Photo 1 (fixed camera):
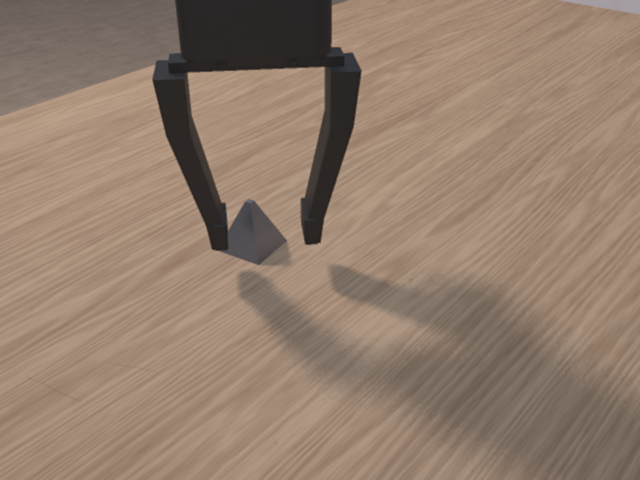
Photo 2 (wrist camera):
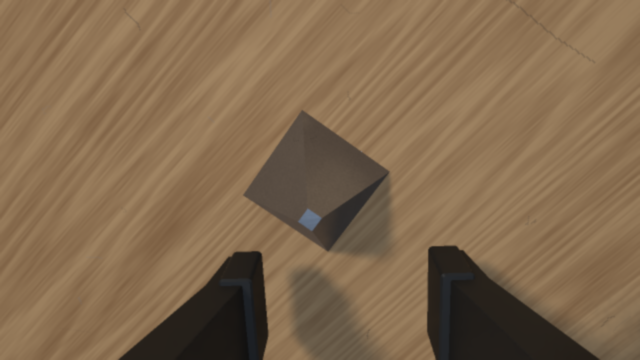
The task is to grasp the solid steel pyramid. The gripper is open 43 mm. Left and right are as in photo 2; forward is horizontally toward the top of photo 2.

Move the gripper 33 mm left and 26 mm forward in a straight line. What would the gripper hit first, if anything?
The solid steel pyramid
